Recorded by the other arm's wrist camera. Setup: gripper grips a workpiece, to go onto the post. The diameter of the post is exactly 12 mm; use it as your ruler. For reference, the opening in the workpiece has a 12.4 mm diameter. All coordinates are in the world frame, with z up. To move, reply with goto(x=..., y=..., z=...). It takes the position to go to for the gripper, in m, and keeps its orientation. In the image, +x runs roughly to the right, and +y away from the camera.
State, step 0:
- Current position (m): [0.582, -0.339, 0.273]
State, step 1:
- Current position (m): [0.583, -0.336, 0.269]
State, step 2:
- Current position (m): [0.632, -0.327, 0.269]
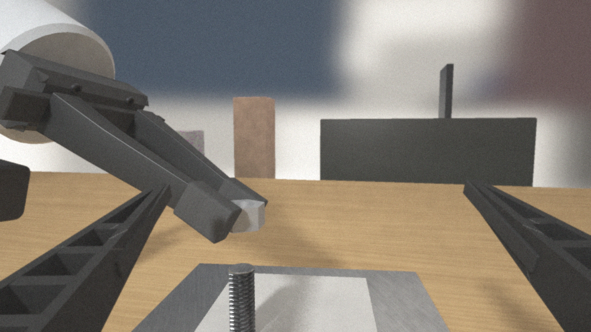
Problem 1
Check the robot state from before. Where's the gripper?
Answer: [0.632, -0.327, 0.269]
